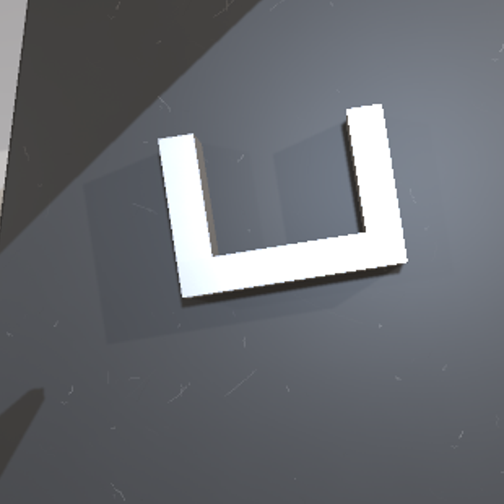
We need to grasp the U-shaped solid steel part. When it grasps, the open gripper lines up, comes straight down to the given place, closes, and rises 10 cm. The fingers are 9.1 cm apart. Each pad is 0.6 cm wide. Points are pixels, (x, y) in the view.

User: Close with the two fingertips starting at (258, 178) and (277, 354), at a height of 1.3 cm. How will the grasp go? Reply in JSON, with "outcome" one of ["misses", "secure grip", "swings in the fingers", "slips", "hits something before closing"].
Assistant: {"outcome": "secure grip"}
